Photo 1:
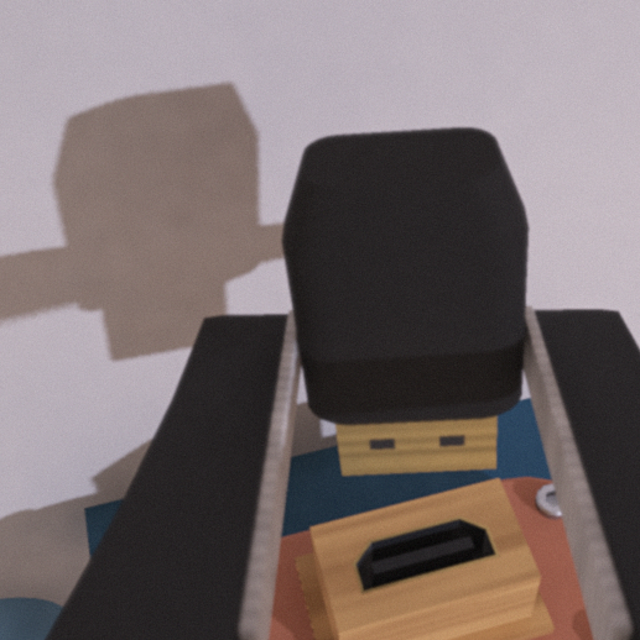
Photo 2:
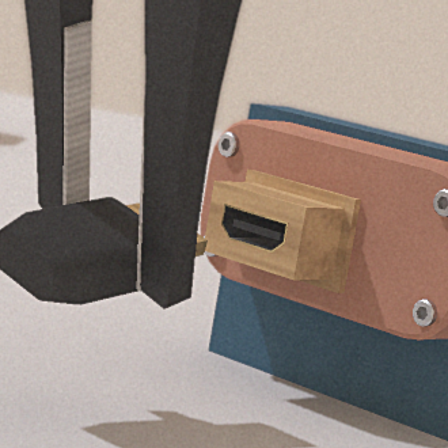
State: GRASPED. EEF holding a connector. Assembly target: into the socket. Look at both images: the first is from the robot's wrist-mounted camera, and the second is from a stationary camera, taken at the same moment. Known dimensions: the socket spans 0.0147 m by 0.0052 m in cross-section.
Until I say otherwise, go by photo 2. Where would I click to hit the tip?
(177, 231)
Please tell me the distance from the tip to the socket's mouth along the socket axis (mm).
18.9
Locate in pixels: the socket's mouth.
(253, 229)
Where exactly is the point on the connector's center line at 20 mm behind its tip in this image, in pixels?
(84, 251)
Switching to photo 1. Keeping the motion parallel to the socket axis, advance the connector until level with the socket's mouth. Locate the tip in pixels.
(414, 549)
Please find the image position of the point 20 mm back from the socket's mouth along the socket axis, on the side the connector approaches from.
(428, 450)
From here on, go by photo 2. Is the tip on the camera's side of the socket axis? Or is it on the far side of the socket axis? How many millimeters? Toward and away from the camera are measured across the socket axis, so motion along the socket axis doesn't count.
0.7 mm to the camera's side
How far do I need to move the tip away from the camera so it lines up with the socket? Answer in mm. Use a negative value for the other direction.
+0.7
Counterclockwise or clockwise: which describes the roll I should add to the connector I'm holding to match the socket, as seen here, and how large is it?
Counterclockwise, 15°.
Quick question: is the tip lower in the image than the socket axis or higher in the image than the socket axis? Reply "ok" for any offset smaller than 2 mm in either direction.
ok
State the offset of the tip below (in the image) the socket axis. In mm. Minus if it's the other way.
+0.6
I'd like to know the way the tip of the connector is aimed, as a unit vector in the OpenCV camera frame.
[0.68, -0.19, 0.70]
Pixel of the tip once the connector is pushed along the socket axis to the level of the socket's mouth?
(256, 232)
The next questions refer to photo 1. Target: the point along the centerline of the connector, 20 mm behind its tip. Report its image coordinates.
(408, 289)
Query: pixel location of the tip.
(418, 455)
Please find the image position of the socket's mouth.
(423, 551)
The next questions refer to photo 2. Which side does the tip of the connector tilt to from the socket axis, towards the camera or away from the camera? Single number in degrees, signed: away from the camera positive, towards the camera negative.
-1
